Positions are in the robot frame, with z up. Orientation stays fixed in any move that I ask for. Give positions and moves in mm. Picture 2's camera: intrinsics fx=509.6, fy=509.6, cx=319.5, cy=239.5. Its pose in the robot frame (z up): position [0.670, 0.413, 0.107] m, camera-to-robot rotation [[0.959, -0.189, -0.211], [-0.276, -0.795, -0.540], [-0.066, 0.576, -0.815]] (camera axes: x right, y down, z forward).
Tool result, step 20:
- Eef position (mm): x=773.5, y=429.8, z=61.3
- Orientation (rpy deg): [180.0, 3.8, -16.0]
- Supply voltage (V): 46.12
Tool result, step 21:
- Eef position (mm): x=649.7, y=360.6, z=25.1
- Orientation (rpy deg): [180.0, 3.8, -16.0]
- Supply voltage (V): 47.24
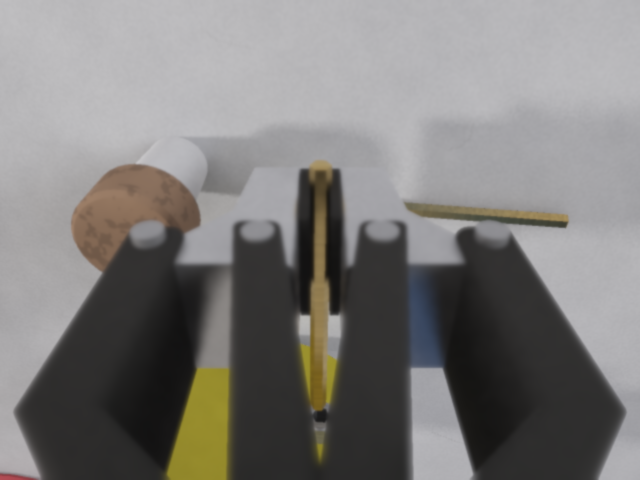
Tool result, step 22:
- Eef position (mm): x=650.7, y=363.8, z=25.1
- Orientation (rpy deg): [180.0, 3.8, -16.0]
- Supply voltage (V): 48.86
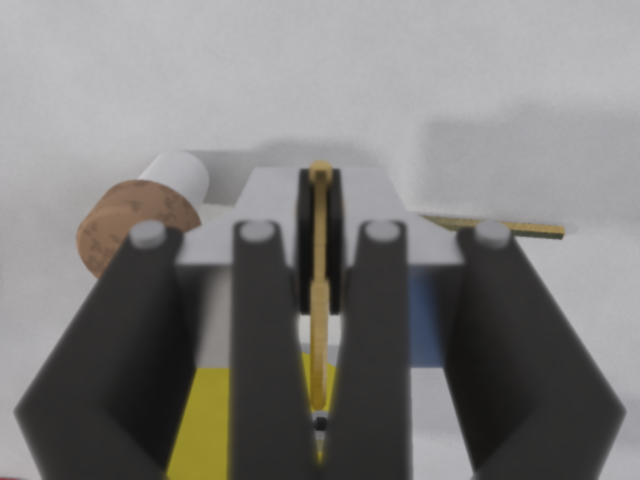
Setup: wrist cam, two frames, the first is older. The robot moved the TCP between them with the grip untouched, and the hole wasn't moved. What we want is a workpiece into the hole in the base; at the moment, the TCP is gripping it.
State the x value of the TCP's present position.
650.7
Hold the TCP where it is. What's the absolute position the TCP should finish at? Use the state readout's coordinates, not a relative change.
x=650.7, y=363.8, z=25.1
